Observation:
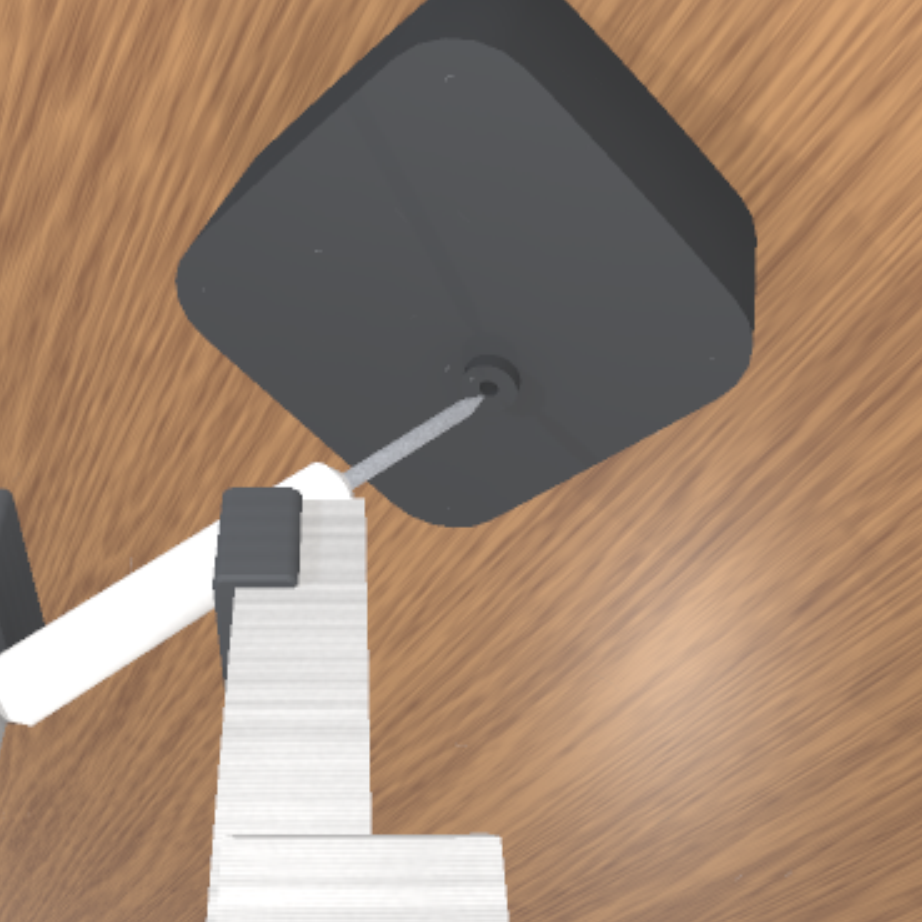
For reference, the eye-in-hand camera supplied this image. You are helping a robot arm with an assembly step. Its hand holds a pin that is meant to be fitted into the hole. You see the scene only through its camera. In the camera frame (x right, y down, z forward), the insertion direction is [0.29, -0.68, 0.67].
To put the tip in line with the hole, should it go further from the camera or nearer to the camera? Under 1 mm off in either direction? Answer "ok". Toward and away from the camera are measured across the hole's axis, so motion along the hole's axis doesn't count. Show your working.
Tip at (483, 396), hole at (488, 388)
Gap along the axis ≈ 1.6 mm
Pushed straight in, it lands at (485, 389)
Its miss has a component of 2.1 px further from the camera
Scale that way ≈ 5.29 px/mm
Offset = 2.1 / 5.29 = 0.4 mm
Answer: ok

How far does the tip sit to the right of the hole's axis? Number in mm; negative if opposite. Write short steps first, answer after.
Tip at (483, 396), hole at (488, 388)
Gap along the axis ≈ 1.6 mm
Pushed straight in, it lands at (485, 389)
Its miss has a component of 2.9 px to the left
Scale that way ≈ 6.94 px/mm
Offset = 2.9 / 6.94 = 0.4 mm
Answer: -0.4

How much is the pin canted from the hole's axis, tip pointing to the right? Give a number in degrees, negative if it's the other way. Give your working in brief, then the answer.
Tip at (483, 396)
50 mm back along its center line: (206, 569)
If it were straight, that would be at (392, 668)
The difference has a component of 212.6 px to the left
At about 8.46 px/mm, that's 212.6 / 8.46 = 25.1 mm
Its tail end leans asin(25.1 / 50) = 30° that way, so its tip points to the right
Answer: +30
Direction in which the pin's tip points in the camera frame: [0.73, -0.47, 0.50]
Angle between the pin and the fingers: 47 degrees
